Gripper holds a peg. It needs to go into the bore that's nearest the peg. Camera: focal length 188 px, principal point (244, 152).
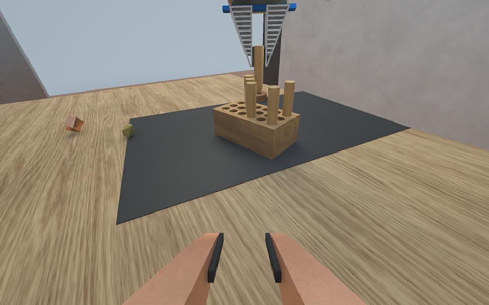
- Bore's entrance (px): (257, 107)
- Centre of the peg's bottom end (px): (258, 91)
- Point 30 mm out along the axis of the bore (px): (257, 87)
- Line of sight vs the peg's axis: 75.5°
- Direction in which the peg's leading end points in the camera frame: [0.02, 0.84, 0.54]
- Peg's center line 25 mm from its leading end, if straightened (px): (258, 73)
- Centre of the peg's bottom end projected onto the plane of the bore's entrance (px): (257, 107)

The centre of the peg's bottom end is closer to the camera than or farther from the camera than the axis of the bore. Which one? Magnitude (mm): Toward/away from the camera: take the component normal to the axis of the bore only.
Unclear from this view: somewhere between 3.0 mm closer and 16.0 mm farther. A closer look or another angle would help.

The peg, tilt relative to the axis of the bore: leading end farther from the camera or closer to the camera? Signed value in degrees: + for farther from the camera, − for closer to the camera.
0.0
